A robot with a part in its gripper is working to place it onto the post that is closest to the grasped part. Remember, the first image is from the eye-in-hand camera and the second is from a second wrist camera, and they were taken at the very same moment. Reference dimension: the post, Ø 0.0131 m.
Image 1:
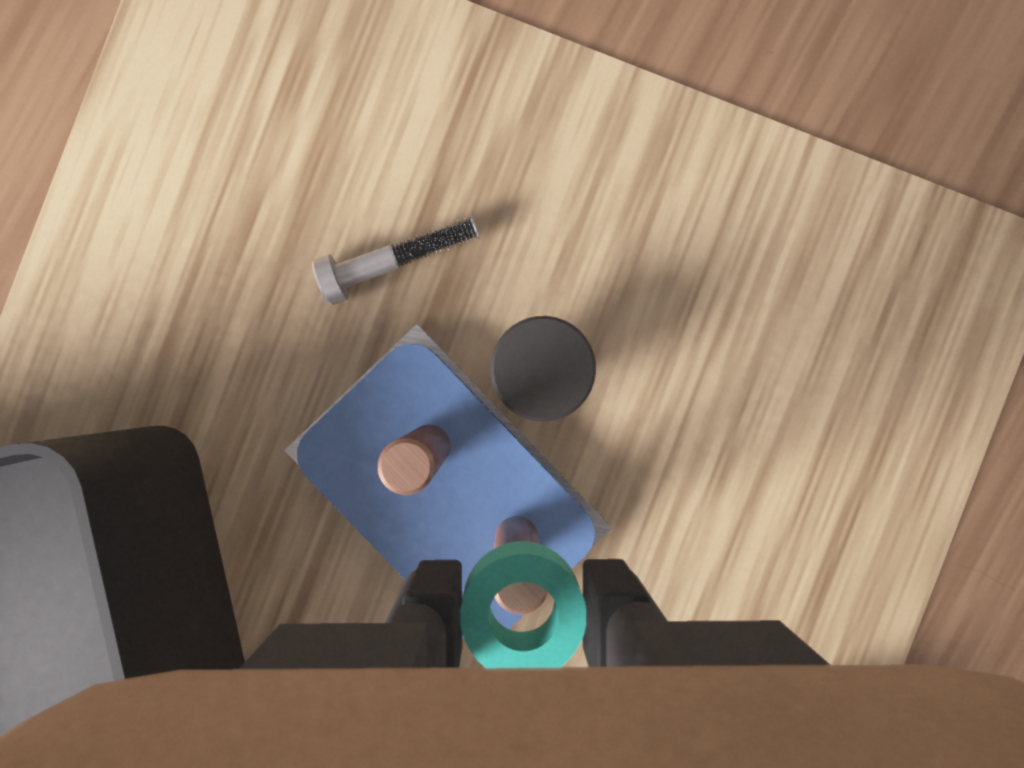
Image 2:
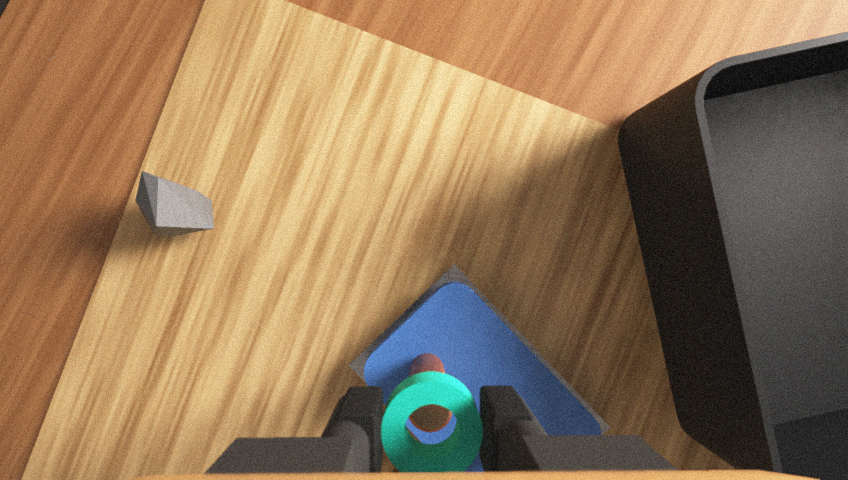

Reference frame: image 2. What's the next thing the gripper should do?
It's lined up and straight, so push it straight on.
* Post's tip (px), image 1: [520, 587]
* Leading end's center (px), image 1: [521, 599]
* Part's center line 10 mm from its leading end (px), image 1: [523, 614]
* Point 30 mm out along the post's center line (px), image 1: [524, 632]
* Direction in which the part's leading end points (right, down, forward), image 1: [-0.01, -0.01, 1.00]
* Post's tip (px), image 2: [430, 410]
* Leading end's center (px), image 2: [430, 418]
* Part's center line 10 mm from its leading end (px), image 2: [431, 430]
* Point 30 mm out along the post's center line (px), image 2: [433, 447]
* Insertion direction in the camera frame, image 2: [-0.01, 0.00, 1.00]
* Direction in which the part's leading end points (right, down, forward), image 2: [-0.01, 0.00, 1.00]
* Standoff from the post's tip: 8.2 mm
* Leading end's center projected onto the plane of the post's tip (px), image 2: [430, 409]
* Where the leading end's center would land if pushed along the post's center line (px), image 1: [520, 588]
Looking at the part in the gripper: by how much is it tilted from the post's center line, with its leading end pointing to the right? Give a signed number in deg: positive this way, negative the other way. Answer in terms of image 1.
0.0
